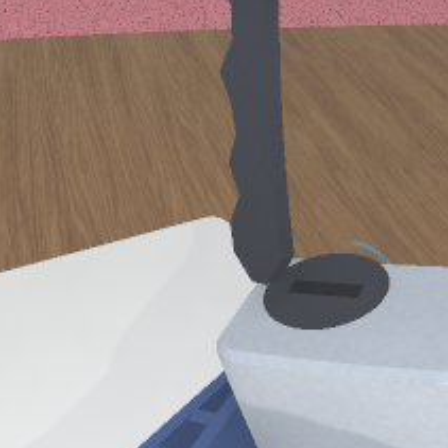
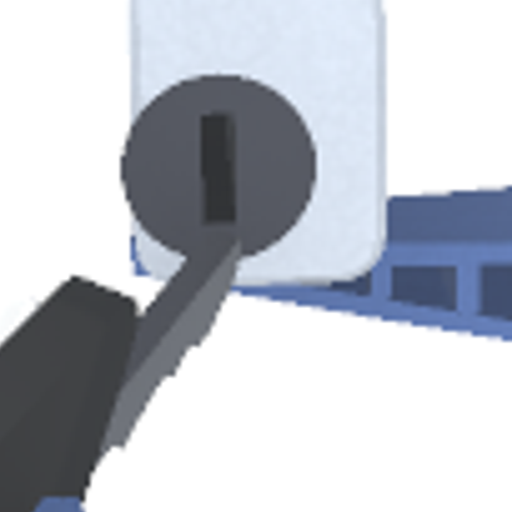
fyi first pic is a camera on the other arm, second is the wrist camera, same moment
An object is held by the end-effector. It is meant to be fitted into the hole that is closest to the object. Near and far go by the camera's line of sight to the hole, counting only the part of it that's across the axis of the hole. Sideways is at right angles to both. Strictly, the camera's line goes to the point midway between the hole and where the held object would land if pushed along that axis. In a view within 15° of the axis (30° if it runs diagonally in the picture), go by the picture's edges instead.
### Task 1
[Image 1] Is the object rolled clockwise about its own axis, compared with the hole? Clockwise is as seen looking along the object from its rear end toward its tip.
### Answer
Yes

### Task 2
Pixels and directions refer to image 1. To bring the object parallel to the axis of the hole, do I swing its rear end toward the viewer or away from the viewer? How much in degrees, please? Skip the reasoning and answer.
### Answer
Toward, 15 degrees

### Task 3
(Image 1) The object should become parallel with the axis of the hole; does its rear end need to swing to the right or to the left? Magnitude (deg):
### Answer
Left, 8 degrees

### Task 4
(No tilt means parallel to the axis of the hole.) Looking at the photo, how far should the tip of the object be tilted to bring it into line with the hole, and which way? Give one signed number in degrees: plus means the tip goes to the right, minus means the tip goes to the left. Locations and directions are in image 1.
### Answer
8°
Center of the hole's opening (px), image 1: (325, 289)
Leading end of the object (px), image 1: (265, 280)
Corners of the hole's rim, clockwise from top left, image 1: (295, 280), (364, 284), (357, 298), (287, 292)
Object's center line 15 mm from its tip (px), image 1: (251, 140)
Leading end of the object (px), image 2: (223, 265)
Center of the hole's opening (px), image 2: (218, 169)
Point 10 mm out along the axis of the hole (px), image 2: (222, 213)
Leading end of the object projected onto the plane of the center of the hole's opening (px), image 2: (223, 263)
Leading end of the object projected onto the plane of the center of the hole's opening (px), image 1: (267, 285)

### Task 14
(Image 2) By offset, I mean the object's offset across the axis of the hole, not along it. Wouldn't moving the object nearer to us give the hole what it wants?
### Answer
Yes

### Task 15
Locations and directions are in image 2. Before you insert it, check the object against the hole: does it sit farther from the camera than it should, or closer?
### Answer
Farther
